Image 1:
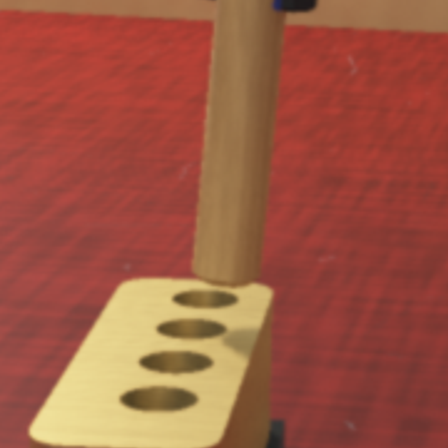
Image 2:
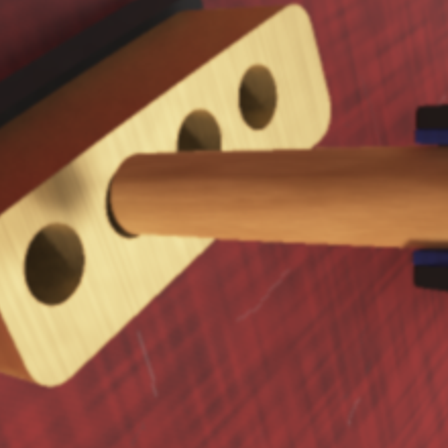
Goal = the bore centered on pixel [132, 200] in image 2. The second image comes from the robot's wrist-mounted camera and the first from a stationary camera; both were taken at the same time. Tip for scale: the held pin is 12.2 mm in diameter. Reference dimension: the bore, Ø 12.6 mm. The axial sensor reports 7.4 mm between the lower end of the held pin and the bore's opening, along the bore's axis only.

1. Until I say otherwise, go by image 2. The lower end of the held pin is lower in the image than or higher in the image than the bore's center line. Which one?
Higher
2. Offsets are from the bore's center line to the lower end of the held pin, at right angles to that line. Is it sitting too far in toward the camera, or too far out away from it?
Too far in toward the camera
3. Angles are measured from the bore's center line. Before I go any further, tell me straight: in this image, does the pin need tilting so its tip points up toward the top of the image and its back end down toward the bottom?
Yes
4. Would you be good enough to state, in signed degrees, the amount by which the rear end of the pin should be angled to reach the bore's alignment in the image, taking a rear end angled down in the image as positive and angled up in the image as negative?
+3°
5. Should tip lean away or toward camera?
toward
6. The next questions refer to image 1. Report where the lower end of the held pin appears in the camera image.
x=225, y=280
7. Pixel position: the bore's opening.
x=191, y=328
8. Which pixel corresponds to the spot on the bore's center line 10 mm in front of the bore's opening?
x=192, y=274
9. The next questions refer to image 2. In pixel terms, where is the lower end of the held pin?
x=133, y=193
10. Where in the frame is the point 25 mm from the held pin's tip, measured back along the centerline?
x=265, y=195
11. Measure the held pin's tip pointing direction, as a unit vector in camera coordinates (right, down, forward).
[-0.81, -0.01, 0.58]
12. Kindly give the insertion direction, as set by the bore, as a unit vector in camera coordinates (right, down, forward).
[-0.84, -0.07, 0.54]
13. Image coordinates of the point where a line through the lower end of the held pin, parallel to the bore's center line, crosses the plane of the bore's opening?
x=98, y=190
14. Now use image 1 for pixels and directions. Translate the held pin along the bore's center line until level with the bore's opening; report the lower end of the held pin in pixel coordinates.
x=225, y=320
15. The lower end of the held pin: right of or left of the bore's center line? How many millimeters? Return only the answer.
5.9 mm right
